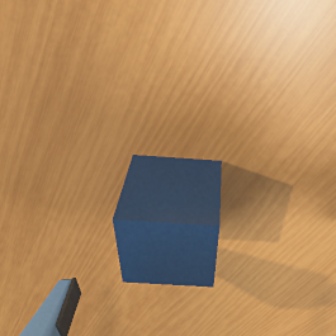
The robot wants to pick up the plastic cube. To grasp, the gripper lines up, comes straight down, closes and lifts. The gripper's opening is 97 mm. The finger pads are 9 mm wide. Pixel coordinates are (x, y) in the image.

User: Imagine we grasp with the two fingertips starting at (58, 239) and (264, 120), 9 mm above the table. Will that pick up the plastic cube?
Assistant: No.
